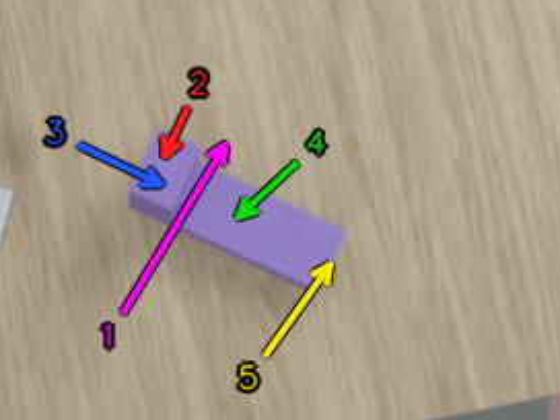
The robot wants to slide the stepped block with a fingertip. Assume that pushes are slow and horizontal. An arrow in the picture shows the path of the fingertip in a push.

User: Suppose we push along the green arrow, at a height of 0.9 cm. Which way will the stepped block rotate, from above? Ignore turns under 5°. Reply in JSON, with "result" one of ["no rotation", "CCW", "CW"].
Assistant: {"result": "CW"}
